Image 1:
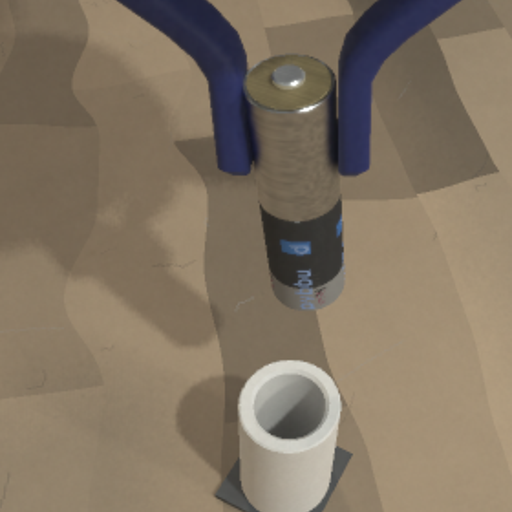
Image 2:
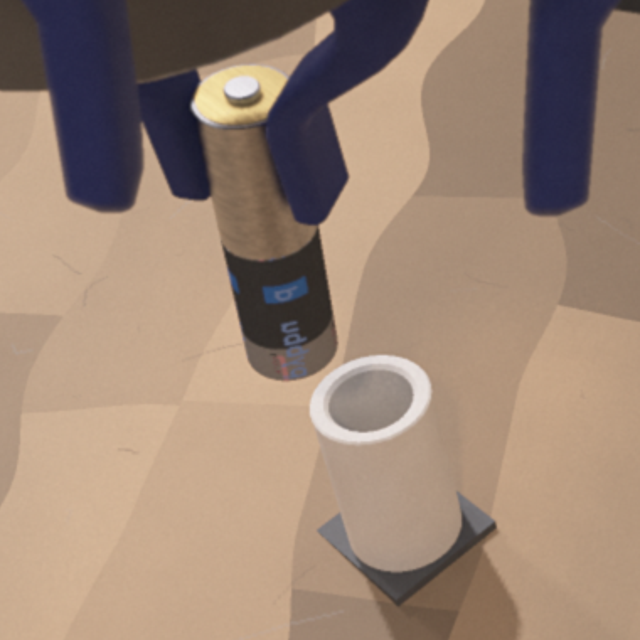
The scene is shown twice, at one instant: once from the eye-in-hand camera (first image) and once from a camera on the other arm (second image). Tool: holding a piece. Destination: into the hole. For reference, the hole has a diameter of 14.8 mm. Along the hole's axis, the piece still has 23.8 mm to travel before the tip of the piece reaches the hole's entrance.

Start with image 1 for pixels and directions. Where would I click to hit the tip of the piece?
[308, 282]
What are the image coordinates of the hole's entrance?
[289, 403]
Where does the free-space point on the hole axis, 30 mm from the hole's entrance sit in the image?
[294, 321]
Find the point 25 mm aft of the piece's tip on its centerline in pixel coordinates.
[299, 194]
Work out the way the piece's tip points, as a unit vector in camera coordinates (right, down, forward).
[-0.01, 0.70, 0.72]
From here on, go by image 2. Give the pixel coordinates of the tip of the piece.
[292, 348]
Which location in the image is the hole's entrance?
[370, 397]
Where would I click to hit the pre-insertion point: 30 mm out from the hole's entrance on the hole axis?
[334, 265]
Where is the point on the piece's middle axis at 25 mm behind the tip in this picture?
[269, 230]
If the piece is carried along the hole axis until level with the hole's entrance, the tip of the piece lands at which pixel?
[324, 452]
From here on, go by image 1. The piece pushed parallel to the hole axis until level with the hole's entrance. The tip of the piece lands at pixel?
[303, 347]
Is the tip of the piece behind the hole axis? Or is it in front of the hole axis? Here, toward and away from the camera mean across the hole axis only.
behind
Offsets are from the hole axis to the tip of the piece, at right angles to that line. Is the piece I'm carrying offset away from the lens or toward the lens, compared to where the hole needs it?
It's offset away from the lens.
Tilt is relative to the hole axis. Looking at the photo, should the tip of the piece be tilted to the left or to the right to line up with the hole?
To the left.
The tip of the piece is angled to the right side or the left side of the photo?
It is angled to the right side.
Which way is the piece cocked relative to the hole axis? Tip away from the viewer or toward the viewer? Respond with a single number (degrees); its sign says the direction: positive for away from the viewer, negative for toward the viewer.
-1
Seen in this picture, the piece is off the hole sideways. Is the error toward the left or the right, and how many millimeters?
Toward the right, 2.1 mm
